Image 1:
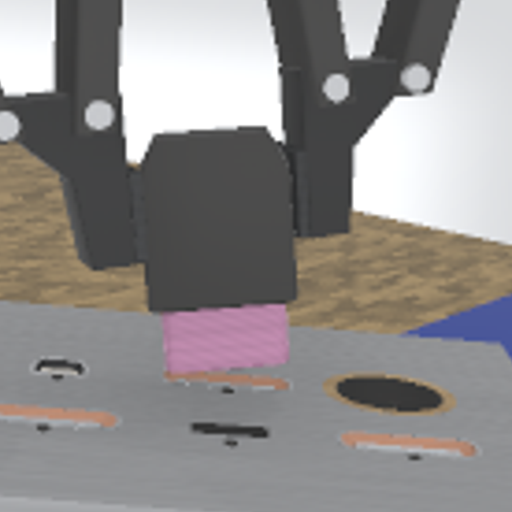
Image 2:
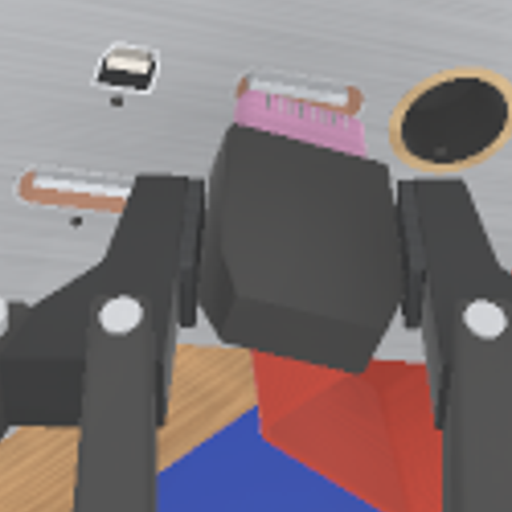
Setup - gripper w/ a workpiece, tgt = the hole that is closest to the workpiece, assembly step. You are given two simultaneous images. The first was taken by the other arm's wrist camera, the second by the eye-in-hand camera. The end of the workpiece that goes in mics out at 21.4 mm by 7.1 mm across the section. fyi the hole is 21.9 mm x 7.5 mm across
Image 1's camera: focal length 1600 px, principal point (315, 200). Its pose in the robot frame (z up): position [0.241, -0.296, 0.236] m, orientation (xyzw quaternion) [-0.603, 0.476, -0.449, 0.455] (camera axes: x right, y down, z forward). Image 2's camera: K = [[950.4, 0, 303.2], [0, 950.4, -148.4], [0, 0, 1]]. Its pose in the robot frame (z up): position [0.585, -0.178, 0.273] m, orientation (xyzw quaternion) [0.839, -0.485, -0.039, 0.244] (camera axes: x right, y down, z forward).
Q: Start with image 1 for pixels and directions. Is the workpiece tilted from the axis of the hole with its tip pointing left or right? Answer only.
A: Right
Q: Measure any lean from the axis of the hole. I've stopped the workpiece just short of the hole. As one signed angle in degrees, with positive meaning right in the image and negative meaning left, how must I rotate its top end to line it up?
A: 10°
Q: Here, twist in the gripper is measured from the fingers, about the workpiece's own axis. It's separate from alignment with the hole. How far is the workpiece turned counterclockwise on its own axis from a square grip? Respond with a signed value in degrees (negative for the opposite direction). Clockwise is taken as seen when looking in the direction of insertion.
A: -18
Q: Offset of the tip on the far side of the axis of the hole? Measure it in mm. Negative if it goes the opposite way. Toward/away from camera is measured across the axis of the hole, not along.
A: -1.9
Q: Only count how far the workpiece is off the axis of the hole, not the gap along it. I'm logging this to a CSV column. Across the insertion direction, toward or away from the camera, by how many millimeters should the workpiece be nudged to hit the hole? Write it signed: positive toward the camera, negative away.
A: -1.9
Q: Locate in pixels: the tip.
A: (227, 363)
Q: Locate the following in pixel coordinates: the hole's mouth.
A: (226, 380)
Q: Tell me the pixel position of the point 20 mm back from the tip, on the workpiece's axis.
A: (219, 251)
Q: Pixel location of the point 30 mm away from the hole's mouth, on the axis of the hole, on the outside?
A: (243, 212)
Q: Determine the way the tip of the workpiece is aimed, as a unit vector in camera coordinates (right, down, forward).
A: [0.06, 0.98, 0.19]
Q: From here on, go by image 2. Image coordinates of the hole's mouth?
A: (300, 96)
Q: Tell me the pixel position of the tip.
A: (299, 119)
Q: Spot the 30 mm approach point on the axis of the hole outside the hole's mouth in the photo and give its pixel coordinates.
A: (337, 244)
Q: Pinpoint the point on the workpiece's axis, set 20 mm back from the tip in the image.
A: (300, 212)
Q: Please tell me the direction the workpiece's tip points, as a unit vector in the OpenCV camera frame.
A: [-0.01, -0.40, 0.92]
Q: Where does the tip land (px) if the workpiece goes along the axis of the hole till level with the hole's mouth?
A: (295, 105)
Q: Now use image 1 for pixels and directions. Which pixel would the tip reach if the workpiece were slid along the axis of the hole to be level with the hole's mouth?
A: (225, 383)
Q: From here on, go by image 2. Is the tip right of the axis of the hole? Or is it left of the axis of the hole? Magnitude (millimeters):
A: 1.1 mm left
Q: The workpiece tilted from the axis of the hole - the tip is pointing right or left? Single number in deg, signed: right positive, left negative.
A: 8
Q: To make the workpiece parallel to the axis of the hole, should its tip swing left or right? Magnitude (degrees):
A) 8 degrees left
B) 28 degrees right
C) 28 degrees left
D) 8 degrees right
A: A
